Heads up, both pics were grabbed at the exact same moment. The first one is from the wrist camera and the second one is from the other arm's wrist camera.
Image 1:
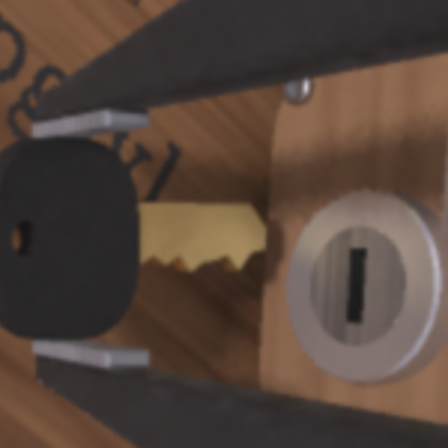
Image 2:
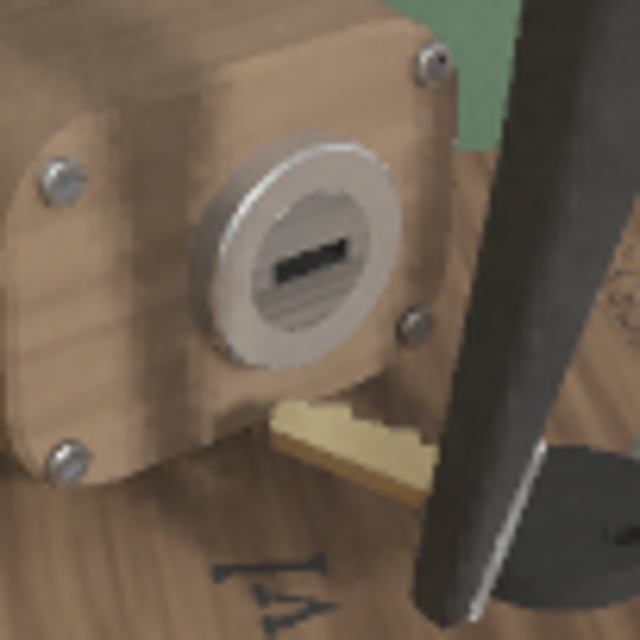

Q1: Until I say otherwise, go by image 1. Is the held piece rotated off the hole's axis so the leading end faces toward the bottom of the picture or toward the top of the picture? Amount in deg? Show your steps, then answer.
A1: Leading end at [259, 238]
30 mm back along its center line: [95, 238]
If it were straight, that would be at [71, 217]
The difference has a component of 19.3 px toward the bottom of the picture
At about 8.46 px/mm, that's 19.3 / 8.46 = 2.3 mm
Its rear end leans asin(2.3 / 30) = 4° that way, so its leading end points toward the top of the picture
So: 4° up
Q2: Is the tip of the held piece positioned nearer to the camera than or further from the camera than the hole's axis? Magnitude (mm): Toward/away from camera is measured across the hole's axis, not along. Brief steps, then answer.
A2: Image 1: leading end at [259, 238], hole at [356, 285]
Image 2: leading end at [282, 413], hole at [311, 261]
Let g be the gap along the axis, d the offset away from image 1's camera, and s the offset downward in image 1
s ≈ -4.5 mm
In image 1 it looks 12.3 mm out along the axis: 0.67 g + 0.74 d + 0.01 s = 12.3
In image 2 it looks 13.8 mm across the axis (down is positive): 0.81 d - 0.59 s = 13.8
Solving: g = 3.2 mm, d = 13.8 mm
So: 13.8 mm further
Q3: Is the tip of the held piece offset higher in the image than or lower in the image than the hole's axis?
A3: Higher
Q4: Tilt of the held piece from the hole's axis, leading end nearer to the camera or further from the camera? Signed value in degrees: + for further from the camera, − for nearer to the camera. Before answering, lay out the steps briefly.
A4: If it were straight, the held piece would be seen about 46° from end-on
It's seen about 38° from end-on
Its rear end leans 46 - 38 = 8° nearer to the camera, so its leading end points further from the camera
So: 8
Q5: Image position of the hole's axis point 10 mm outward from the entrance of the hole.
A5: [296, 279]
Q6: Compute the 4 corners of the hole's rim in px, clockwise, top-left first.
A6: [350, 248], [367, 248], [363, 324], [346, 323]
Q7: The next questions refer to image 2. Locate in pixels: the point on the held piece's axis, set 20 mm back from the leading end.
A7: [433, 473]
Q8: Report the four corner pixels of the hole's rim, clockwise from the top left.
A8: [273, 262], [348, 235], [347, 259], [273, 286]
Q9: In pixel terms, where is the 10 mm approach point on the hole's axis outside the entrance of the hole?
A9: [379, 303]
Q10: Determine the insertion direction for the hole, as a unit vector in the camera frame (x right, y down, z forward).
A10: [-0.68, -0.46, 0.58]
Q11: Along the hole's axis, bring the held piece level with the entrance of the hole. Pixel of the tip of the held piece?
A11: [262, 399]
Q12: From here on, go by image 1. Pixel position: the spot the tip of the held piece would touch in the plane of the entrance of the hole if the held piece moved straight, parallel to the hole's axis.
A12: [276, 240]
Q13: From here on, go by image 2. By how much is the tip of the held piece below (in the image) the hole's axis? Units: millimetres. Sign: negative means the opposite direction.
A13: 13.7
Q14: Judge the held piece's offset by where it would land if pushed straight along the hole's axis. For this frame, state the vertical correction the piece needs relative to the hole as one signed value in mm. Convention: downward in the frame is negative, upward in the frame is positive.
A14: +13.7 mm
